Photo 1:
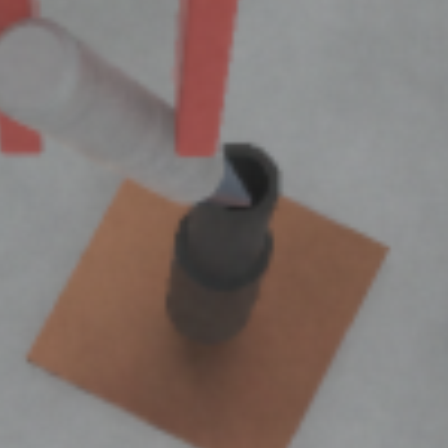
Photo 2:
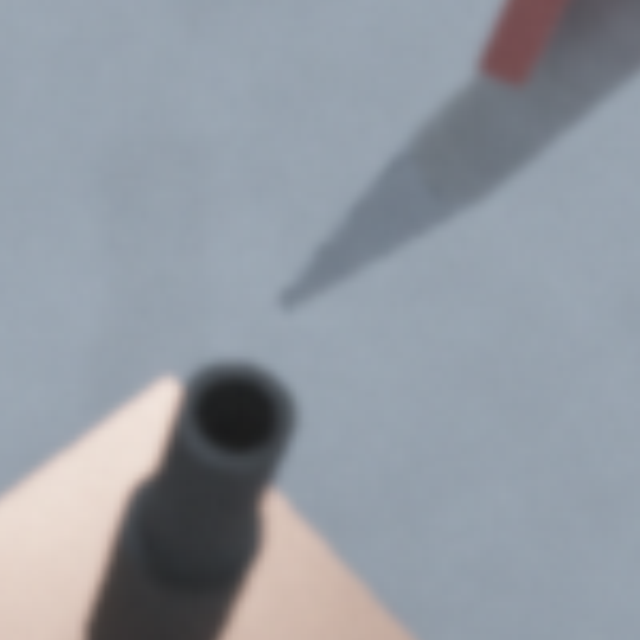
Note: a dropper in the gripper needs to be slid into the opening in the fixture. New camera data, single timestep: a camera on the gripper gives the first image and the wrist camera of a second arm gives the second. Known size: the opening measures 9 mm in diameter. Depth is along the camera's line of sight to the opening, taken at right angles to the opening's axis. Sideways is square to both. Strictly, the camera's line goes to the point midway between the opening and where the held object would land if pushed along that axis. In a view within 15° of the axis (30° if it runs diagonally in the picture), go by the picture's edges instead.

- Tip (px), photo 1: (245, 201)
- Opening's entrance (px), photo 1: (238, 182)
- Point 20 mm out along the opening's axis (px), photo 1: (252, 126)
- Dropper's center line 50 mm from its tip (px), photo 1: (126, 128)
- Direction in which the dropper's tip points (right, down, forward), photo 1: [0.34, -0.01, 0.94]
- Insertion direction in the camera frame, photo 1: [-0.01, 0.18, 0.98]
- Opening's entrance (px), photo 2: (236, 414)
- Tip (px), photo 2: (284, 303)
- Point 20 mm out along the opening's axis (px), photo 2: (273, 319)
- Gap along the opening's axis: 11.4 mm
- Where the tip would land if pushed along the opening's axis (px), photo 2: (263, 358)
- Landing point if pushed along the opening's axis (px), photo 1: (237, 228)
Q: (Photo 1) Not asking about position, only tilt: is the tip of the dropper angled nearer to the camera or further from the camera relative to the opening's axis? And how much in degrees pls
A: Further, 16°
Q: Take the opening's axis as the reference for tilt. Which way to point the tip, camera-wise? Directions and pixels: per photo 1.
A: Toward the camera.
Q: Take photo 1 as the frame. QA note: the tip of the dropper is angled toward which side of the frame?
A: Right
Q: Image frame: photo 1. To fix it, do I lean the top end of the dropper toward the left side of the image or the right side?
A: Right side
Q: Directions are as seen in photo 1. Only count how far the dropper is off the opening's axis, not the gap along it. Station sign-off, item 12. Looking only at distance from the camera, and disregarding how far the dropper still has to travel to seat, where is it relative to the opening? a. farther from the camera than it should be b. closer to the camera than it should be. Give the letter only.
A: b
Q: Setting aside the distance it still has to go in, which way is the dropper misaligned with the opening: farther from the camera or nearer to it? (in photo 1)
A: Nearer
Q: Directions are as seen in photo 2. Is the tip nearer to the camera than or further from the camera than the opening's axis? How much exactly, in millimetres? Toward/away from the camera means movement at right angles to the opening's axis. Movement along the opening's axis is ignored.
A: Further, 7.2 mm
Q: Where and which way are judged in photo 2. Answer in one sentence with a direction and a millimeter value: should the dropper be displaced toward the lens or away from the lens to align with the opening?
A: It should be displaced 7.2 mm toward the lens.
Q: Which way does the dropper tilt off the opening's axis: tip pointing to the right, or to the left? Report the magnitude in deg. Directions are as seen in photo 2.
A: Left, 20°
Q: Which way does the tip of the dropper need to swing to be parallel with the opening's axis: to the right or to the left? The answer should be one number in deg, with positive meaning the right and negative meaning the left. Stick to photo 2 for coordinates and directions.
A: 20
